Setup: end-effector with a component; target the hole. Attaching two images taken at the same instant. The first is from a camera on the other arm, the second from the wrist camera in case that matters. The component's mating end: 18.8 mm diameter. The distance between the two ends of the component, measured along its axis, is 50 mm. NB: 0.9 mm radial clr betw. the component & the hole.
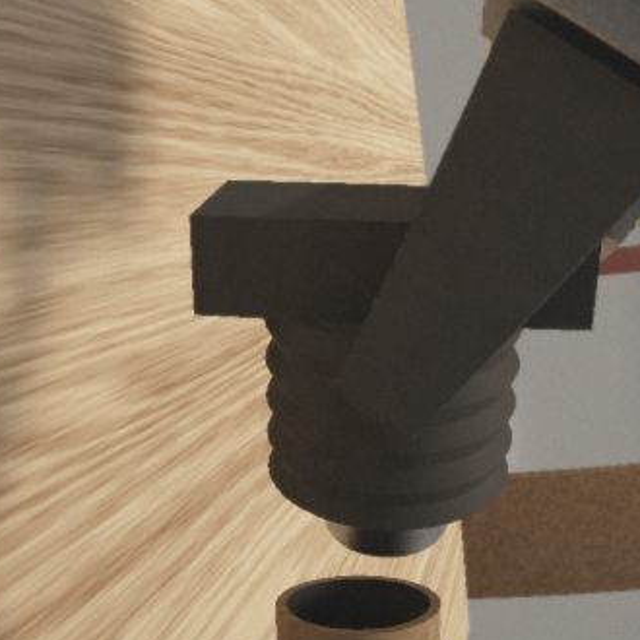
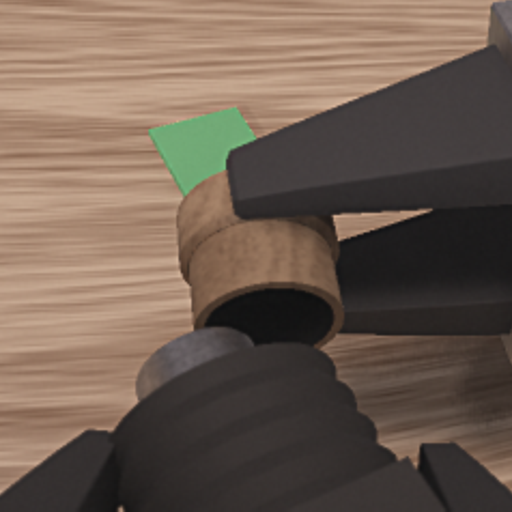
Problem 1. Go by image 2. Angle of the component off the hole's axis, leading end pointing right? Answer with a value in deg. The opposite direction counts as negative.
-19
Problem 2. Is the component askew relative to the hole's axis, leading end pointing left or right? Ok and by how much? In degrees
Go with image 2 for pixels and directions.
Left, 19 deg
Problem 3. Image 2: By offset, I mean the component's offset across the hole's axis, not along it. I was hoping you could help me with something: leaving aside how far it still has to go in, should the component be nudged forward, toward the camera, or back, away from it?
back
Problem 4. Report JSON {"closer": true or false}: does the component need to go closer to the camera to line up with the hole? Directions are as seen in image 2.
{"closer": false}
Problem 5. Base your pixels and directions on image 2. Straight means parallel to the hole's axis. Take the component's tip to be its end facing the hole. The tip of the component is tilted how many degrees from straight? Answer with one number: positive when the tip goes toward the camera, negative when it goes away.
-2°
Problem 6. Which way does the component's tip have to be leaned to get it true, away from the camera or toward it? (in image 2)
Toward
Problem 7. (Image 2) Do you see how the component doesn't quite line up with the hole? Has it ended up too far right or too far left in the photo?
It's ended up too far left.
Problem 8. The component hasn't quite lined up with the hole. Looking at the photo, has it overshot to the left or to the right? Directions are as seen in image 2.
It has overshot to the left.
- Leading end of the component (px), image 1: (385, 523)
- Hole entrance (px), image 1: (358, 602)
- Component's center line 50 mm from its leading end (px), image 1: (397, 203)
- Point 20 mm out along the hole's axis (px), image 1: (358, 467)
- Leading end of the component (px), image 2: (193, 367)
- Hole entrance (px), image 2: (269, 326)
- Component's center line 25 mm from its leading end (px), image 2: (267, 504)
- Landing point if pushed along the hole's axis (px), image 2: (189, 320)
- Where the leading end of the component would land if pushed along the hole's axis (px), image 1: (385, 574)
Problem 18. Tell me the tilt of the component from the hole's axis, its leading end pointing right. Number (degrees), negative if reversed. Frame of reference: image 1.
-2
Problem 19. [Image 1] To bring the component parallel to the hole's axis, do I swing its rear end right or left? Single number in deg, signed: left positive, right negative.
2
